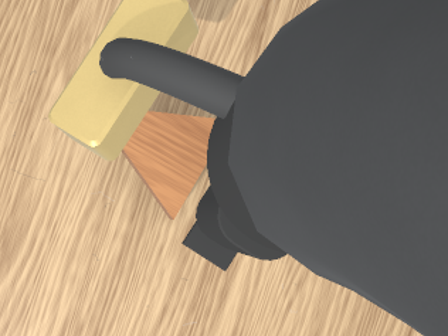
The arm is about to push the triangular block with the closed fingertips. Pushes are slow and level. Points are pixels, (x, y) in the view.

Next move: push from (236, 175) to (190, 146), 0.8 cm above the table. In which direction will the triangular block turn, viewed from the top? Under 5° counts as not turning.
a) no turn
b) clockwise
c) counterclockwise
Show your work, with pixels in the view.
In the view, it goes mostly left.
The center of mass is at (163, 150).
The push's line passes above the center of mass.
Pushing left, above the center of mass, turns it counterclockwise.
Answer: c
